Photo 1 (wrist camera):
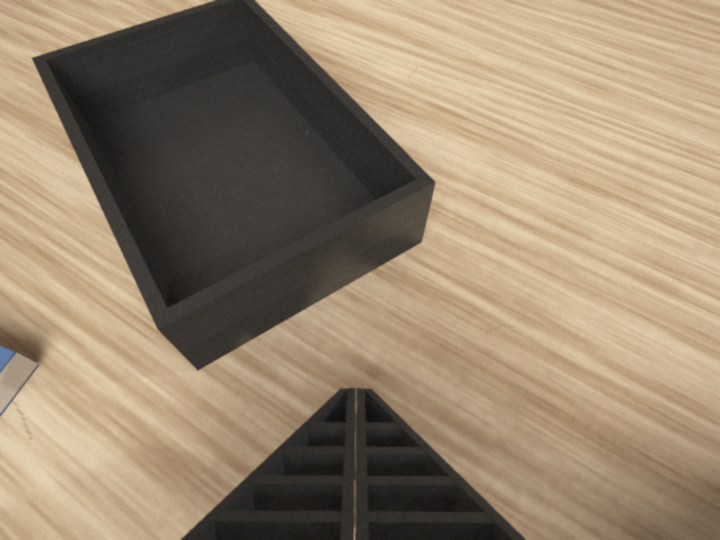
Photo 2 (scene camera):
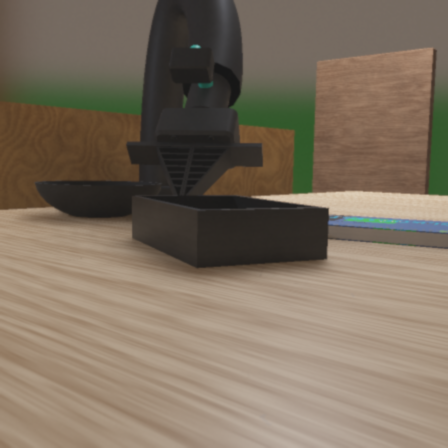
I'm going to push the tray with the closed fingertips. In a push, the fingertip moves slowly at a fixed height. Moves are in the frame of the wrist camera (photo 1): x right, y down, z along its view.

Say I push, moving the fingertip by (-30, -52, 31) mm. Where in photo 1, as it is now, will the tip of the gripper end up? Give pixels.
(258, 210)

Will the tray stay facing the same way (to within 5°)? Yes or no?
Yes
